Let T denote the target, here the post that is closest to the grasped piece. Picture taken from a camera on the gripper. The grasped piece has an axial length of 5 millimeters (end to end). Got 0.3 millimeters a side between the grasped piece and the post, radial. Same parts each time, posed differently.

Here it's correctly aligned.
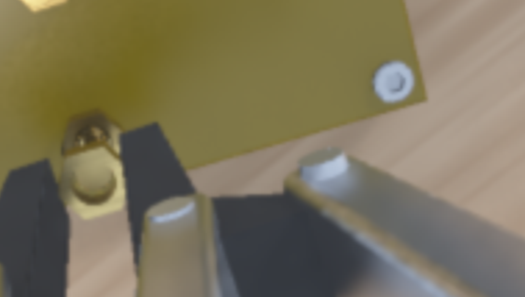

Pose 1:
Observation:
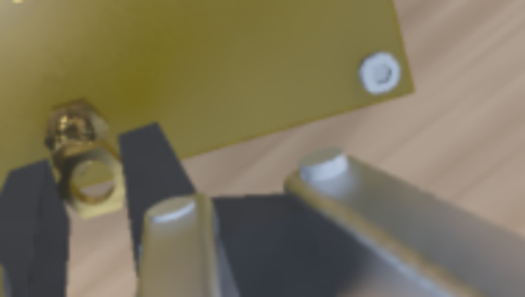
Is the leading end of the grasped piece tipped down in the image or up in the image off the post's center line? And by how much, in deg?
1° down

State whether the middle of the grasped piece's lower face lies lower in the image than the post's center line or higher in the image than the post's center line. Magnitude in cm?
0.21 cm lower

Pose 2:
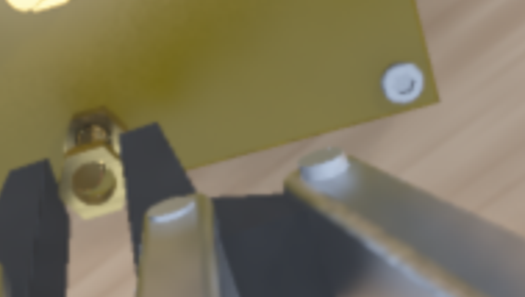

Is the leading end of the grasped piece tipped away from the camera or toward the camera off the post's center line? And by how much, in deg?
4° away

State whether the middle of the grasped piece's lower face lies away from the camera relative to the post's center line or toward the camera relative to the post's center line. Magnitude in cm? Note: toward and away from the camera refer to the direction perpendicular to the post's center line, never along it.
0.13 cm toward

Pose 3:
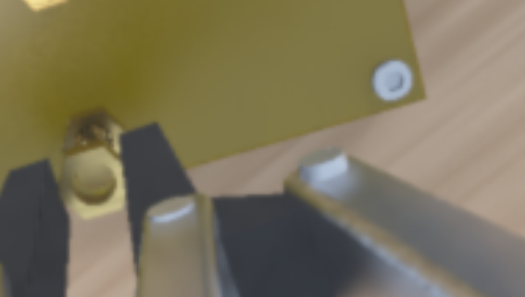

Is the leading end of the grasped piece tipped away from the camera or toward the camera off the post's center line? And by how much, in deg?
0°

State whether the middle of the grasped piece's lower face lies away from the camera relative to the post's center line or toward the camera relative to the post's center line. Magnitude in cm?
0.01 cm away

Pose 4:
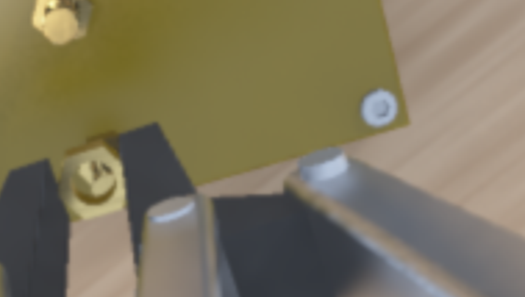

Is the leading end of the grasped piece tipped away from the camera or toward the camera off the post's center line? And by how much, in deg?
0°

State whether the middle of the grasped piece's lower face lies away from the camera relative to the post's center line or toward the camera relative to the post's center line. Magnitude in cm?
0.80 cm toward

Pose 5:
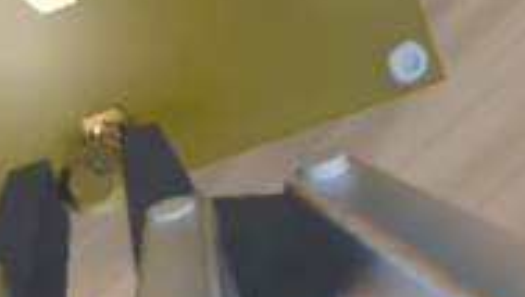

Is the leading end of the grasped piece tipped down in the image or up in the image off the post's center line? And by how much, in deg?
2° up

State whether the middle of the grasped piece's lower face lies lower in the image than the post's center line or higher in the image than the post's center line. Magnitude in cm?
0.17 cm lower

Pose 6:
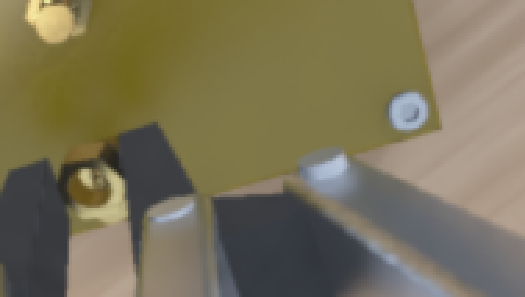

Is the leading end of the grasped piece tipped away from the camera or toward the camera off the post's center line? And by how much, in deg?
15° toward

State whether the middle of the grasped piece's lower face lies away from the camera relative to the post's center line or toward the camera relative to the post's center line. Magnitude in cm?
0.61 cm toward

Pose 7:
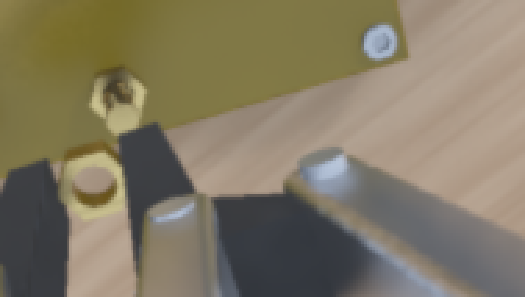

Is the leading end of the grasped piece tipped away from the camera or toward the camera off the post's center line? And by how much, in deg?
5° toward

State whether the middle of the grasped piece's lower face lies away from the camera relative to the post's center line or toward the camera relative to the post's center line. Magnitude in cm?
0.00 cm
